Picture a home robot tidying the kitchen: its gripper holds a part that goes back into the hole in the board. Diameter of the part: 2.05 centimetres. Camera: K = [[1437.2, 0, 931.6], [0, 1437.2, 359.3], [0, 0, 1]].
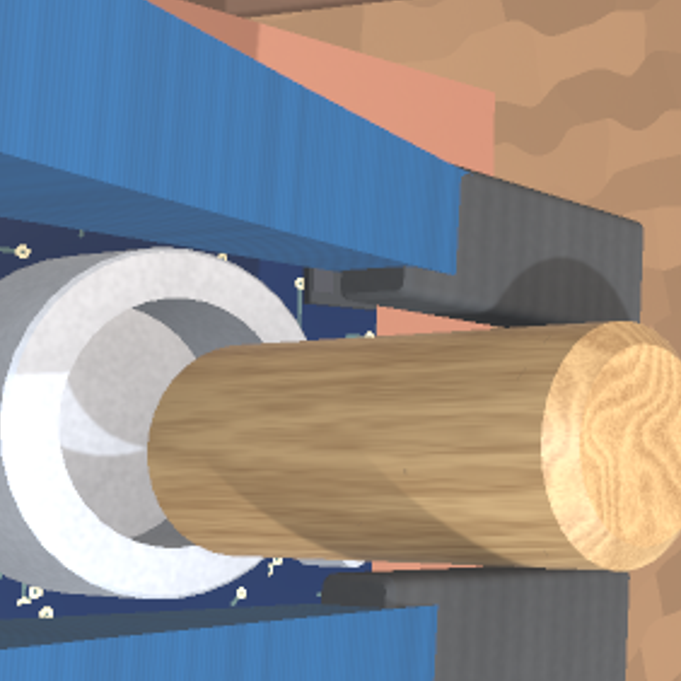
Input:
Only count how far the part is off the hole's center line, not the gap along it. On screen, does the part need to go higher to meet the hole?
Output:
Yes
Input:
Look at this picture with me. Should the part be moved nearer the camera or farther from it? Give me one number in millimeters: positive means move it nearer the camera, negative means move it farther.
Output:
+5.2 mm
